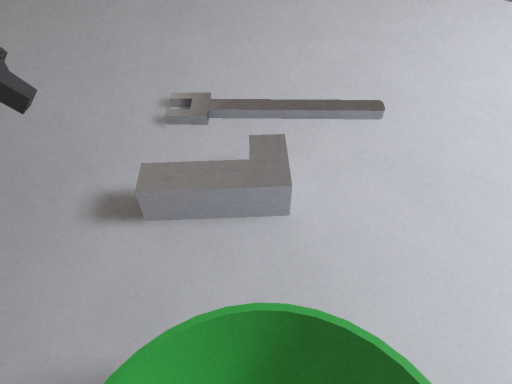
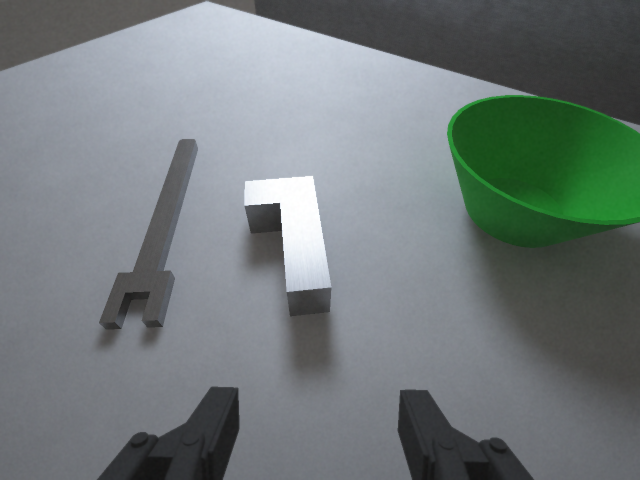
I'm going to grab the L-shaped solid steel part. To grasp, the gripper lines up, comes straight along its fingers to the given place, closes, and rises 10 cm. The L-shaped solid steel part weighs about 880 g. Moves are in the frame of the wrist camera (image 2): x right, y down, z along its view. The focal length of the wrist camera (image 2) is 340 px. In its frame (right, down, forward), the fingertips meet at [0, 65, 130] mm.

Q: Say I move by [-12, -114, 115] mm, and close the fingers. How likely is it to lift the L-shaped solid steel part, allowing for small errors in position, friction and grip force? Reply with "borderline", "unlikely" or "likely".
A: unlikely

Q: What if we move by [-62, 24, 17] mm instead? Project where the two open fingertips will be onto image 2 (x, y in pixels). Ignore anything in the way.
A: [104, 444] and [245, 446]

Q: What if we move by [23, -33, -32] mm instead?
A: [292, 348] and [503, 351]

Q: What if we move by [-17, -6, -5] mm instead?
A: [188, 398] and [354, 401]
